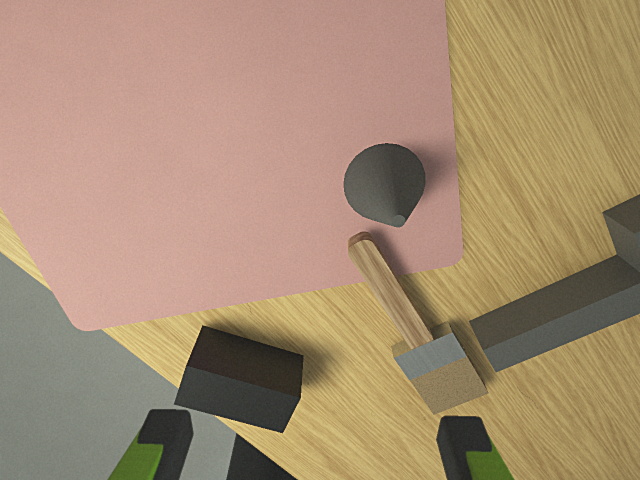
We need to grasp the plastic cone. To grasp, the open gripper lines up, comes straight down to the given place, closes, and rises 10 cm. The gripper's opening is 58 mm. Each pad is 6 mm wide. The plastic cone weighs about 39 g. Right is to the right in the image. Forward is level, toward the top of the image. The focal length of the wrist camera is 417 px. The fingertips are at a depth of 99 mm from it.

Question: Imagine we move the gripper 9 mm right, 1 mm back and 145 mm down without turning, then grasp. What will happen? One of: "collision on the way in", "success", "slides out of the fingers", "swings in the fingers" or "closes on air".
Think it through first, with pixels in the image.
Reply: Open fingertips: (284, 199) and (390, 202)
Their height above the table: 33 mm
Way in: a finger hits the plastic cone at (397, 225).
Answer: collision on the way in

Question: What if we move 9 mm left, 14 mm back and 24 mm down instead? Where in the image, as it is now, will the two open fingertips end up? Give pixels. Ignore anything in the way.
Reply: (193, 388) and (384, 393)

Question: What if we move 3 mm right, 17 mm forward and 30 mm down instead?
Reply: (227, 291) and (431, 296)
